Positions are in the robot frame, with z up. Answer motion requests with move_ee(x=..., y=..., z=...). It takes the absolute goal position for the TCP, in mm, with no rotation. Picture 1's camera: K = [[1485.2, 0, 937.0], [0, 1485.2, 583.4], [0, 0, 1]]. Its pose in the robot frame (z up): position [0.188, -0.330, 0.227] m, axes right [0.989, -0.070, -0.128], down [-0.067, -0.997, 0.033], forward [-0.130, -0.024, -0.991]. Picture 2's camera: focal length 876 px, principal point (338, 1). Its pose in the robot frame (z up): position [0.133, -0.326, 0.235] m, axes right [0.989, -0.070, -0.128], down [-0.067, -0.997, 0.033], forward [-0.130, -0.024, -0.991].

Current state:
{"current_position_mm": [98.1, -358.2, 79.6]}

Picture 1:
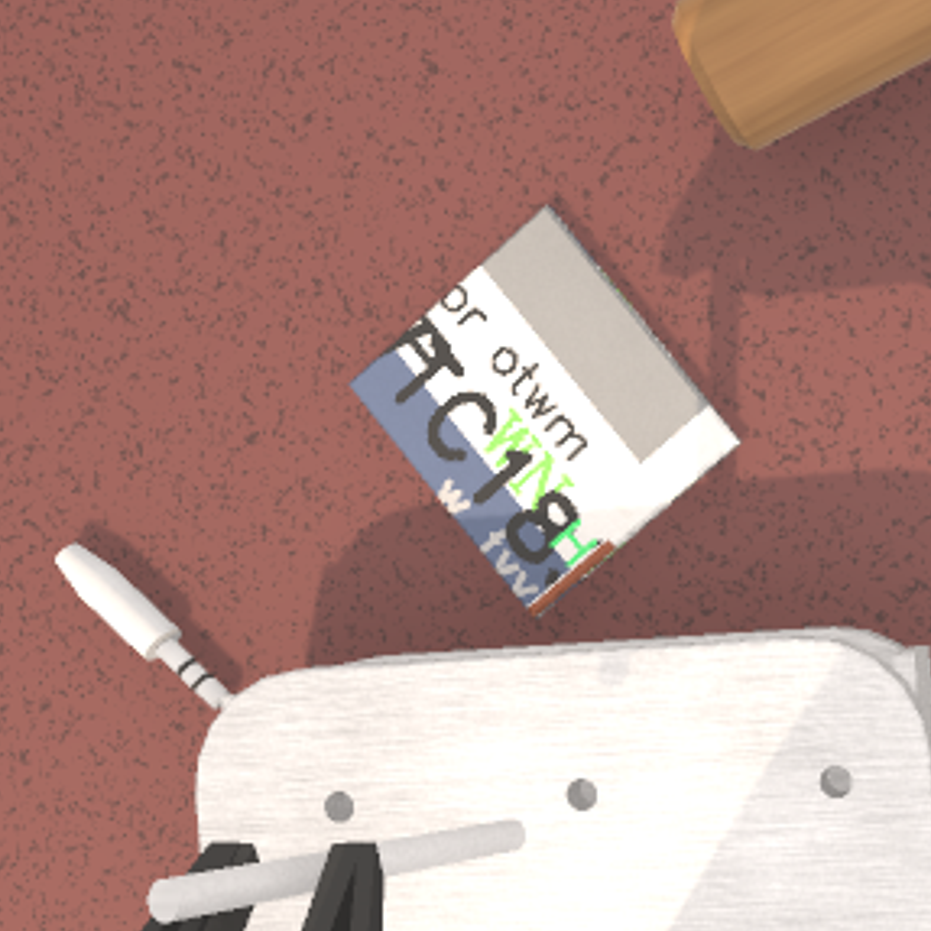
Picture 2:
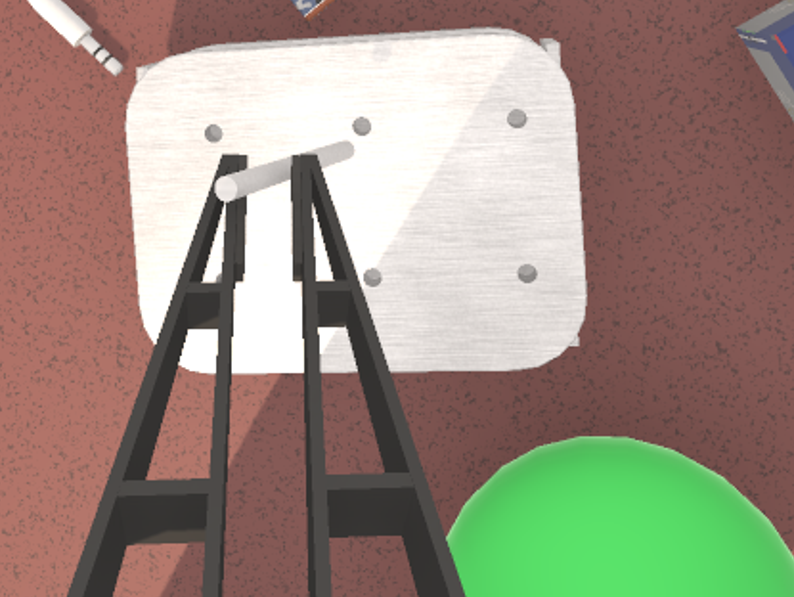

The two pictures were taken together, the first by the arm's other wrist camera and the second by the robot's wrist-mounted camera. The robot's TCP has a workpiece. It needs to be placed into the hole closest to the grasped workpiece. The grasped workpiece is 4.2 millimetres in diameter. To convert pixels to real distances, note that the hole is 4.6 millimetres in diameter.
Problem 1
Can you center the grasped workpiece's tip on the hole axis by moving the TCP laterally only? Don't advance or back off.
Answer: move_ee(x=99.6, y=-356.7, z=79.6)
